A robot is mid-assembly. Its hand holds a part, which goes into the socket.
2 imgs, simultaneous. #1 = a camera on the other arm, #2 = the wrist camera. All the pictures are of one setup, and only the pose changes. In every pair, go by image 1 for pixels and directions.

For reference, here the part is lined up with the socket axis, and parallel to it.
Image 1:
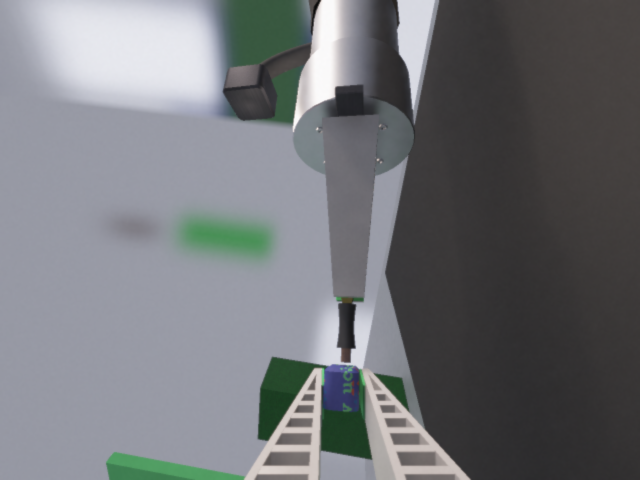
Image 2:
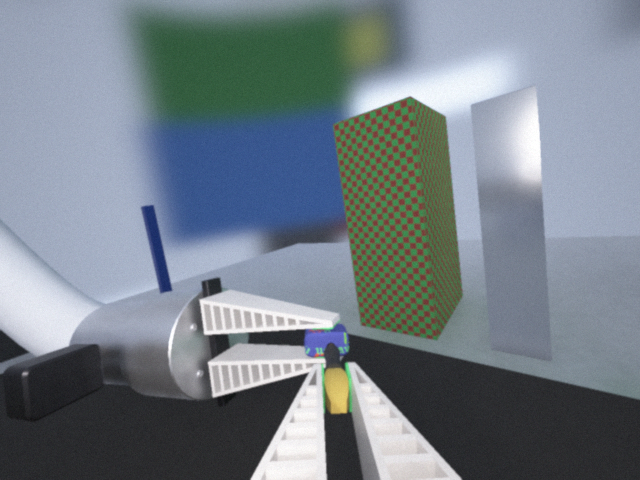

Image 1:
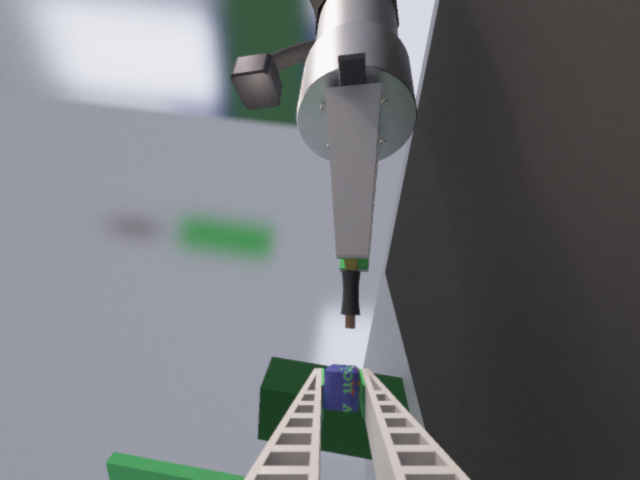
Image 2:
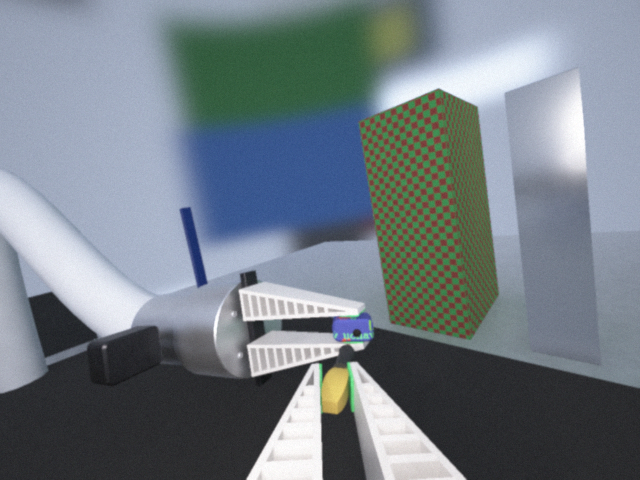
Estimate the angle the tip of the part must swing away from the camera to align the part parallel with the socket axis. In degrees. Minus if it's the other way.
-9
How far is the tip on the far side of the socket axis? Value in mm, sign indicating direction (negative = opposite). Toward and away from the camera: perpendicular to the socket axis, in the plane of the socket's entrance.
-6.3
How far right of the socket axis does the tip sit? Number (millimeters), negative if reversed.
1.9
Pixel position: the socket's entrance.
[345, 366]
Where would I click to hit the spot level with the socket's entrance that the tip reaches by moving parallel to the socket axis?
[349, 367]
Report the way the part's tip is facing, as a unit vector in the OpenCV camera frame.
[-0.04, 0.97, -0.23]

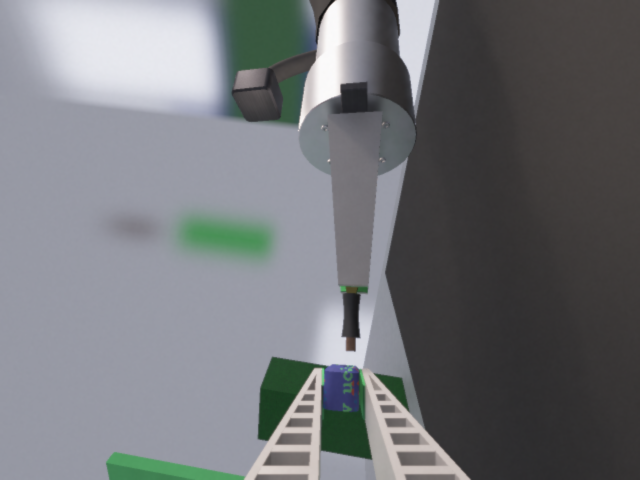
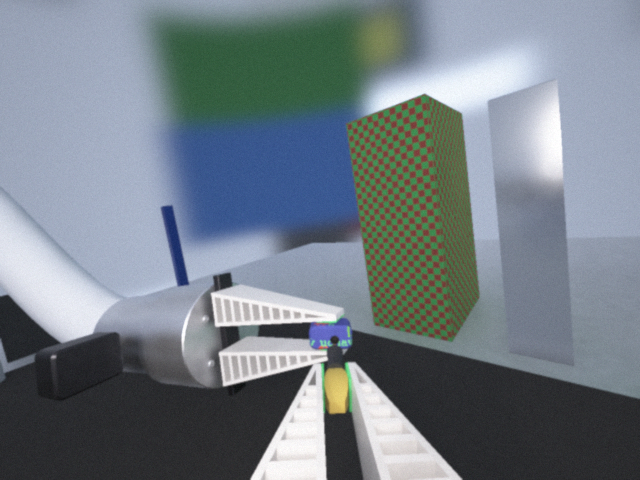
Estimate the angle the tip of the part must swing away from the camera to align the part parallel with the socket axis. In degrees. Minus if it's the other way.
0
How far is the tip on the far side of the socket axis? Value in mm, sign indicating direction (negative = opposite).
-0.4
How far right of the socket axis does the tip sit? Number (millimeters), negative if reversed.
2.3
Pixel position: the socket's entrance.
[345, 366]
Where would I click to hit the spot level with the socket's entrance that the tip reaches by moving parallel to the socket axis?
[350, 366]
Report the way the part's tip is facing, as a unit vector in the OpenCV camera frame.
[-0.05, 0.92, -0.39]

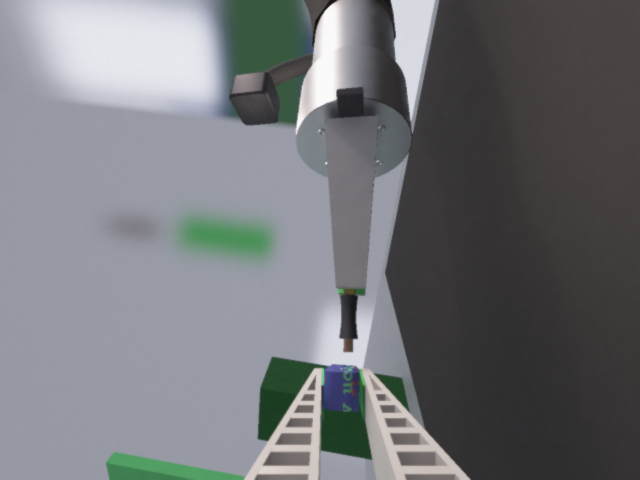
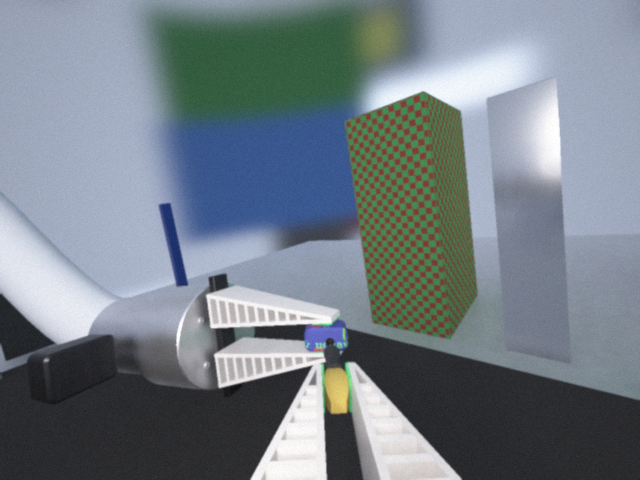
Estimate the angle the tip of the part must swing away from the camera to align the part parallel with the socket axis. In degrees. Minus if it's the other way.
3
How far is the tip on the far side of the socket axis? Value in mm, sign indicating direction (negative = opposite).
0.6
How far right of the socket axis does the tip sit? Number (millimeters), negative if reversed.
1.2
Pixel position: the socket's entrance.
[345, 366]
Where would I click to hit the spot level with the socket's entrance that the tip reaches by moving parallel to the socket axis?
[348, 366]
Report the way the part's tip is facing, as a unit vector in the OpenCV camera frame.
[-0.05, 0.90, -0.43]

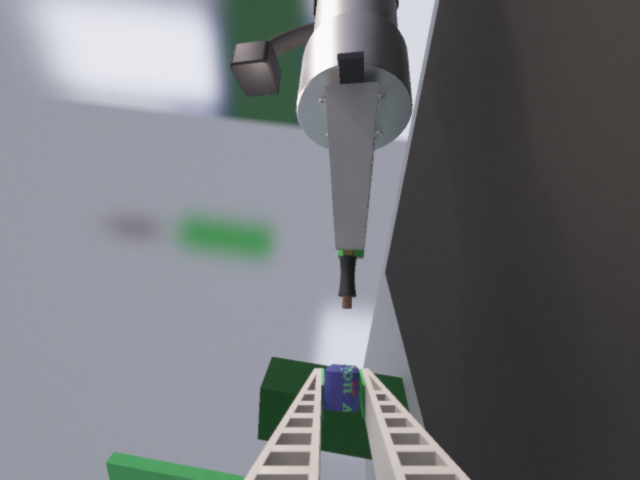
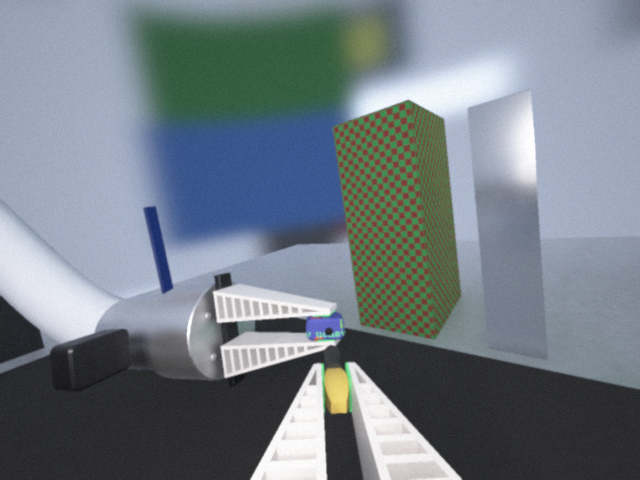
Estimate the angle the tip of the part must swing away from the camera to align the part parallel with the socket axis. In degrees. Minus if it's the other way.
0
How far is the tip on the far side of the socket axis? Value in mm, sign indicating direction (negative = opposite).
0.0
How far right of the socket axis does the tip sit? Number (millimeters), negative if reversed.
-0.1
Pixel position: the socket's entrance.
[345, 366]
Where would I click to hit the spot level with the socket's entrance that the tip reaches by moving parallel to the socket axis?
[345, 366]
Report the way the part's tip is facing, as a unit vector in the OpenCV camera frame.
[-0.05, 0.92, -0.39]
